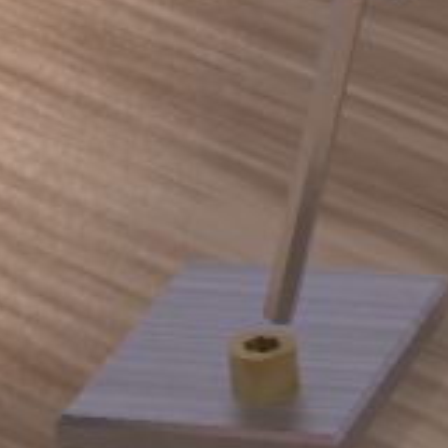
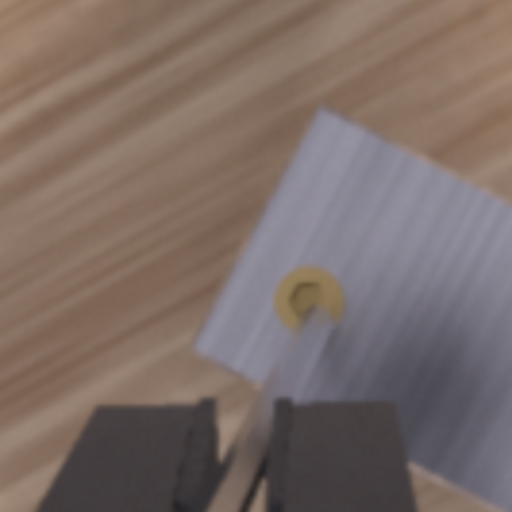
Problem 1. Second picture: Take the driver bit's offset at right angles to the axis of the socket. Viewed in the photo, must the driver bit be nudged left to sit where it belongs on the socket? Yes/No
Yes
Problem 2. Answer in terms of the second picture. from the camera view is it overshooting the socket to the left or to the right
to the right
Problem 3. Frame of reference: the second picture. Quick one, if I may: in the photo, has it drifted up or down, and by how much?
Down, 1.8 mm
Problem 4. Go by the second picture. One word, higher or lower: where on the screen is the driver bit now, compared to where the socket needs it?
lower
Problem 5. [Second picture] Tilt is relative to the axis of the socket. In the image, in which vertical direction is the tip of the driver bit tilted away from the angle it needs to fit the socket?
Up
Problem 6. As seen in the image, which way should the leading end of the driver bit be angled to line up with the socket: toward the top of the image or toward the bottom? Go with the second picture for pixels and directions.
bottom
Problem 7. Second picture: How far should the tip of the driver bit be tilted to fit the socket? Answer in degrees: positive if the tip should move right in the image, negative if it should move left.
-3°
